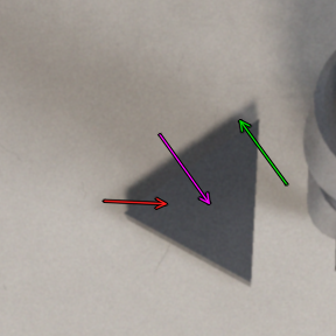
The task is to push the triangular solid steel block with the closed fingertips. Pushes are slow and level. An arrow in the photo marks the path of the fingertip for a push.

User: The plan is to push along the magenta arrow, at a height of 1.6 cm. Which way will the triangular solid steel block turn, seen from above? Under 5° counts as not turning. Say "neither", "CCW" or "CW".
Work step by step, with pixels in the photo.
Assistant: The push goes from [159, 134] to [208, 203].
In the photo, it goes mostly down.
The center of mass is at [211, 207].
The push's line passes through the center of mass.
Pushing down, through the center of mass, slides it with almost no turn.
Answer: neither
